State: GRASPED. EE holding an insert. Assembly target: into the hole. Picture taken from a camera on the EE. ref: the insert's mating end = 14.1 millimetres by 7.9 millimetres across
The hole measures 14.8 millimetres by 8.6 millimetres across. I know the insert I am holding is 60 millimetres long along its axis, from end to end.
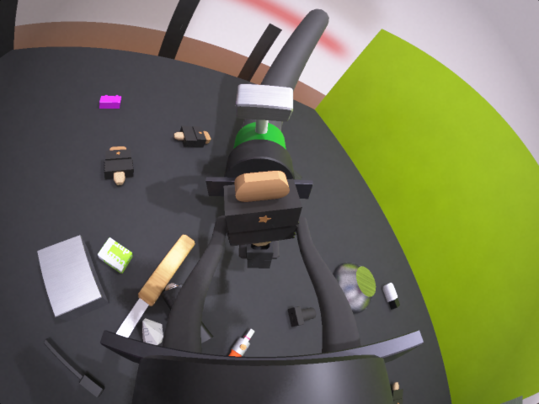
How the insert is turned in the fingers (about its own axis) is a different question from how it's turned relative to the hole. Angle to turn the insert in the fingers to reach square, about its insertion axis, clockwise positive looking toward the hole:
+8.3°
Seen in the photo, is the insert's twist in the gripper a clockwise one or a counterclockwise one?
It's a counterclockwise twist.
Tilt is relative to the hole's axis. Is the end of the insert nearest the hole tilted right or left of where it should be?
right
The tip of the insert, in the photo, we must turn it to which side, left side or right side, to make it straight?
left
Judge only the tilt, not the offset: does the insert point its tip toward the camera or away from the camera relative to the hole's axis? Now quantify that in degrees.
away, 0.8°
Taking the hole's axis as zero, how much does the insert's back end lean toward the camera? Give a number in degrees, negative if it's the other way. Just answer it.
+0.8
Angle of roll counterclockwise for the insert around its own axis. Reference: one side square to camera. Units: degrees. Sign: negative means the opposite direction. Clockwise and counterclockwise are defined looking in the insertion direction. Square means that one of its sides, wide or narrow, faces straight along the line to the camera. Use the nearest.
+8.3
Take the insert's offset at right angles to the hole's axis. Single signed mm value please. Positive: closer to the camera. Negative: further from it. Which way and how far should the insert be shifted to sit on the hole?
-9
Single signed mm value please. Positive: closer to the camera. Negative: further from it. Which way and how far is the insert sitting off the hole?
9
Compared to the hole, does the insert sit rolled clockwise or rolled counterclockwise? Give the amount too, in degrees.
counterclockwise, 8.0°
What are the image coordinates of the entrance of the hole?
(260, 244)
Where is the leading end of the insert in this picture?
(261, 242)
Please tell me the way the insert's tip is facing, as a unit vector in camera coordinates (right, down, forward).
[-0.04, 0.60, 0.80]
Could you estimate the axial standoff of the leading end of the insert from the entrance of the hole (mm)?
22 mm
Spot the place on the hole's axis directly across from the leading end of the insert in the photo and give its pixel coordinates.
(261, 229)
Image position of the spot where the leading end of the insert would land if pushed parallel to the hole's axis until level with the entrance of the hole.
(259, 255)
